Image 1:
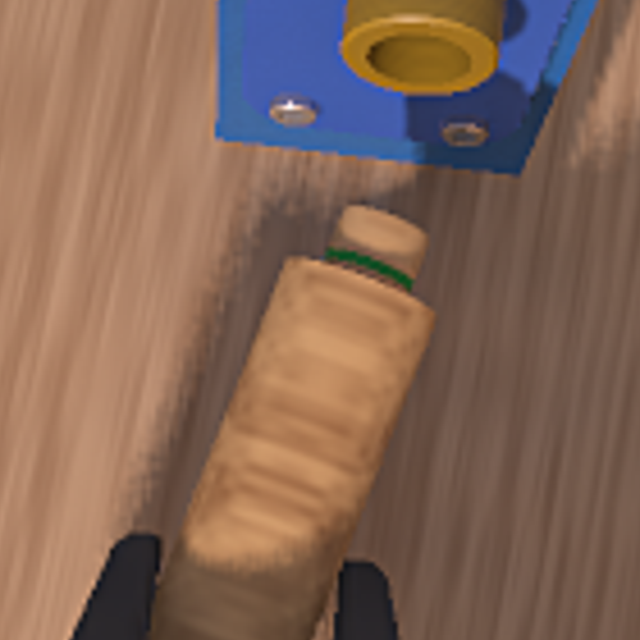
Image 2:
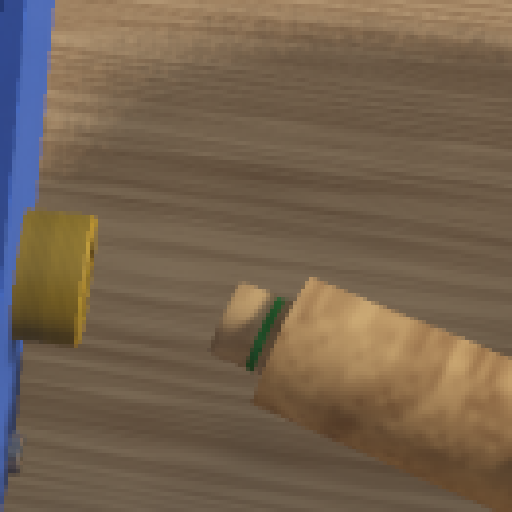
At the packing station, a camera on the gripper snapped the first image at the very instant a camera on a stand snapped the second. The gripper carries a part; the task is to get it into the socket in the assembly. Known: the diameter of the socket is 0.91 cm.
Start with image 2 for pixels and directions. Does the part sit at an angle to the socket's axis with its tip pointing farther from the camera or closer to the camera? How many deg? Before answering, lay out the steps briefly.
If it were straight, the part would be seen about 91° from end-on
It's seen about 84° from end-on
Its rear end leans 91 - 84 = 7° closer to the camera, so its tip points farther from the camera
So: 7 degrees farther
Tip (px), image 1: x=387, y=222
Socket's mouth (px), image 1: x=419, y=60
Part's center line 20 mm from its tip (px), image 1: x=302, y=439
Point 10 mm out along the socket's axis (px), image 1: x=406, y=169
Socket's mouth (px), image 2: x=88, y=281
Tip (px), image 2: x=225, y=317
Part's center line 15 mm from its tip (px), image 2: x=365, y=376
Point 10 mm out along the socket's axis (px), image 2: x=186, y=293
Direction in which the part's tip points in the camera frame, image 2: [-0.87, -0.41, 0.27]
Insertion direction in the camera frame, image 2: [-0.97, -0.13, 0.19]
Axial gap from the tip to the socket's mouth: 14.3 mm
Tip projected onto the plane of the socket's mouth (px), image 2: x=85, y=301
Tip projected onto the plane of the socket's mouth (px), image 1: x=405, y=68
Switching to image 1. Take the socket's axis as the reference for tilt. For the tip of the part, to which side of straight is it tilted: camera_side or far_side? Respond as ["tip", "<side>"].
["tip", "camera_side"]
